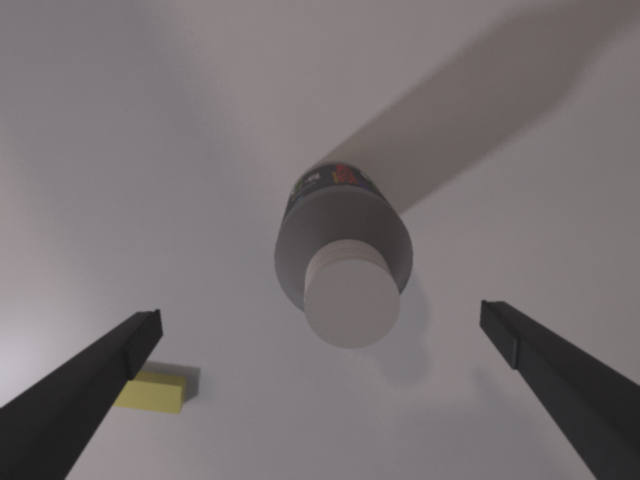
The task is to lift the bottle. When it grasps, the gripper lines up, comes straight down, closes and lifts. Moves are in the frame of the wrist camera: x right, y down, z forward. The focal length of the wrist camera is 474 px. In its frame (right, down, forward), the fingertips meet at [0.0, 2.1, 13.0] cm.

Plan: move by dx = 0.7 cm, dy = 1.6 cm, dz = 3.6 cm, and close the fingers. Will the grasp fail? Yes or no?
Yes
